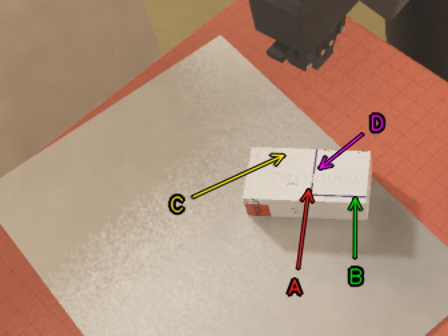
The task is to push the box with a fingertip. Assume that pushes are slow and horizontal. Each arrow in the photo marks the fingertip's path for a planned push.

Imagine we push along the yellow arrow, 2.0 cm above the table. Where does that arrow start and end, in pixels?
From [193, 197] to [283, 155]

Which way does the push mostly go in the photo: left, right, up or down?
right

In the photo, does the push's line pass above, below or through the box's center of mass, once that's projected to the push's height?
Above it

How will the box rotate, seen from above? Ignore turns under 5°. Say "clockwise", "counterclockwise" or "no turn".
clockwise
